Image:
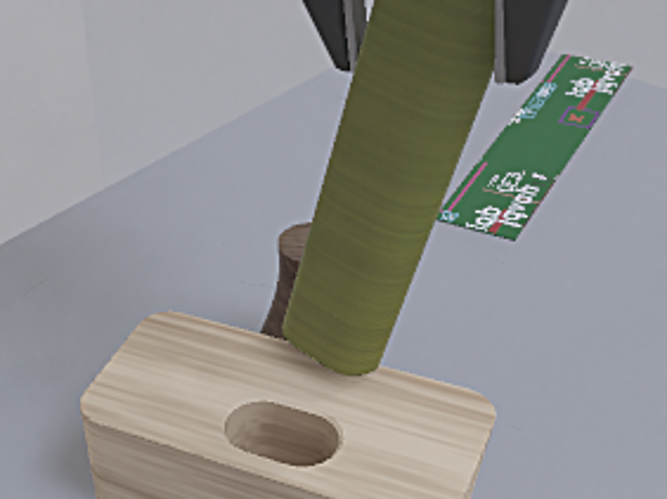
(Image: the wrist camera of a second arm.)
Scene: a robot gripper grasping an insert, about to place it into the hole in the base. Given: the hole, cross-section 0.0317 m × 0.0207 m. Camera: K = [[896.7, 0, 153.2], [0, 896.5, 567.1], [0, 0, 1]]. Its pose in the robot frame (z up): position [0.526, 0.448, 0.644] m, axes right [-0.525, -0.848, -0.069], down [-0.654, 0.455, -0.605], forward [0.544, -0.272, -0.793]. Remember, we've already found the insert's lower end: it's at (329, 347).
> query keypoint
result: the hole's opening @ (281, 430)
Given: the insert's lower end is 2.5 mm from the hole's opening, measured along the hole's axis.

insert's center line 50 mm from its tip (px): (386, 176)
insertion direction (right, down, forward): [0.07, 0.60, 0.79]
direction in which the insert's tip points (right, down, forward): [-0.13, 0.65, 0.75]
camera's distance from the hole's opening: 24.6 cm
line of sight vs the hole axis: 45.9°
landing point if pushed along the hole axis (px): (328, 354)
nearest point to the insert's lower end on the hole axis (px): (281, 423)
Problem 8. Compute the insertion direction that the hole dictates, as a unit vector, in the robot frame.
[0.00, 0.00, -1.00]
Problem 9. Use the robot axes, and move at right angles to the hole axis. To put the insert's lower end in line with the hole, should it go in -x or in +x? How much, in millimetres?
-x, 16.9 mm
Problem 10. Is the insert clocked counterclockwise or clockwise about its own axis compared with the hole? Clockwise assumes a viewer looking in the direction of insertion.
clockwise
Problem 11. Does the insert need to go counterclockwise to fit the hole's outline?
Yes
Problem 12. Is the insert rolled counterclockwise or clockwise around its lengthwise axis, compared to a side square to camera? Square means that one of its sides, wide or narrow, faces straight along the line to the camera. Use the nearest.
clockwise
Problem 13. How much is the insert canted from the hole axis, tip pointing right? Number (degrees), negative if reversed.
-10.8
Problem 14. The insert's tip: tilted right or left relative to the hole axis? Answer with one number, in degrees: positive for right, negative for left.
-10.8
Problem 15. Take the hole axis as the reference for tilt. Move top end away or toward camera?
toward
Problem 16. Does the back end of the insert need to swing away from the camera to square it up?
No
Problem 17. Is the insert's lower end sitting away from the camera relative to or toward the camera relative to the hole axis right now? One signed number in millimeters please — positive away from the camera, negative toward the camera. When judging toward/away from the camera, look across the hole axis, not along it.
+32.1
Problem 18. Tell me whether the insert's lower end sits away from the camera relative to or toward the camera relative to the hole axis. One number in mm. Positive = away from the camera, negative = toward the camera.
+32.1
